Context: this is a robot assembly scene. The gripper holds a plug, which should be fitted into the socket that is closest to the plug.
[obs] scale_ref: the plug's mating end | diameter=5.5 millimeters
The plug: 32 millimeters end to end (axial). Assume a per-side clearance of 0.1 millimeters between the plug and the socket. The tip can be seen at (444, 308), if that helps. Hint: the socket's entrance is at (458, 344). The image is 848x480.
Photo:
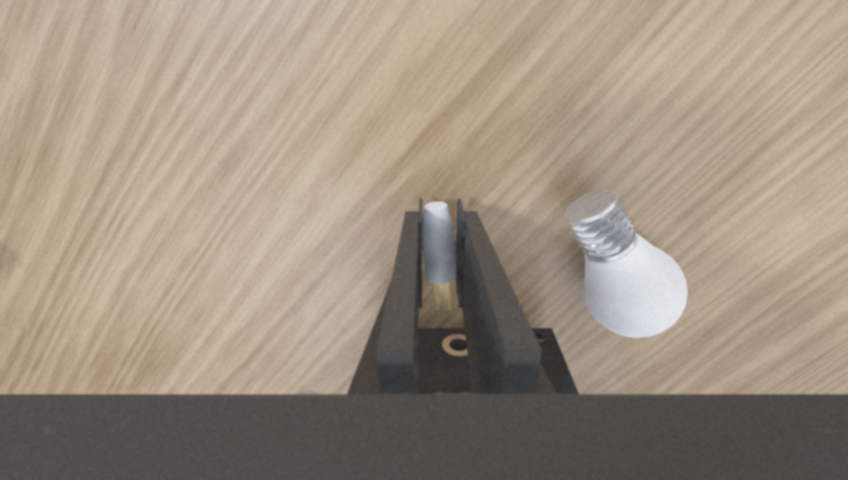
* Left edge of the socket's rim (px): (448, 344)
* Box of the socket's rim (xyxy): [449, 338, 468, 351]
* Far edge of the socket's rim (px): (458, 338)
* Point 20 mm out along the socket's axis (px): (461, 286)
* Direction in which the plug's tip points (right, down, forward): [0.09, 0.89, 0.44]
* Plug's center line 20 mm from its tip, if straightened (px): (445, 245)
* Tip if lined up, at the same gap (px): (460, 314)
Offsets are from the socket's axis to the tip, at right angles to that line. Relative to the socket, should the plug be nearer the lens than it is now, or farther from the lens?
Nearer
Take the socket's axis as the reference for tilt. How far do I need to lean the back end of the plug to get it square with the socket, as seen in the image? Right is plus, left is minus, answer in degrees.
5°
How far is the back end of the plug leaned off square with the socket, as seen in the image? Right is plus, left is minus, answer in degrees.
-5°
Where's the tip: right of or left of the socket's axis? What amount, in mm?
4.5 mm left
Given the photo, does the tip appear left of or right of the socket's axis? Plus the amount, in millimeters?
4.5 mm left
